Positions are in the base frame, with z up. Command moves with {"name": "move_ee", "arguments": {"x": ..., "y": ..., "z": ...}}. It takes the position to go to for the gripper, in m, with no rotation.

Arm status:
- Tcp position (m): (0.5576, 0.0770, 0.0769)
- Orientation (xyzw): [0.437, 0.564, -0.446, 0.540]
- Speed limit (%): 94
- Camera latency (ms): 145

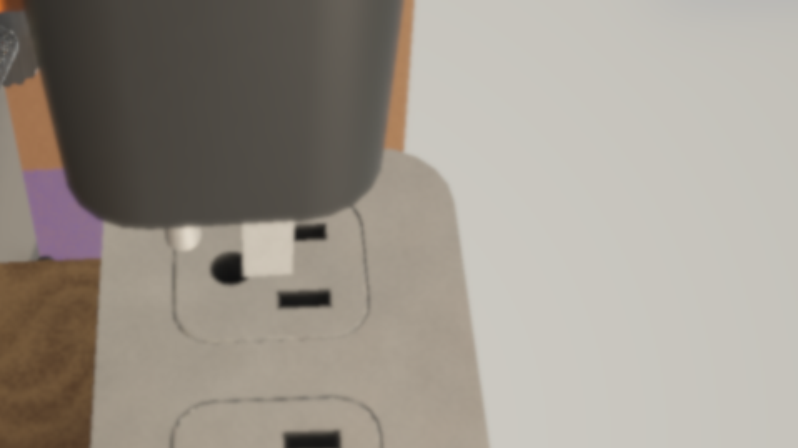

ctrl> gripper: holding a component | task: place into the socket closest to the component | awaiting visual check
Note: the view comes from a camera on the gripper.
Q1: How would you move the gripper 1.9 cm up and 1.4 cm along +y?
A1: {"name": "move_ee", "arguments": {"x": 0.5576, "y": 0.0910, "z": 0.0959}}
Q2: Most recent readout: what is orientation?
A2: [0.437, 0.564, -0.446, 0.540]
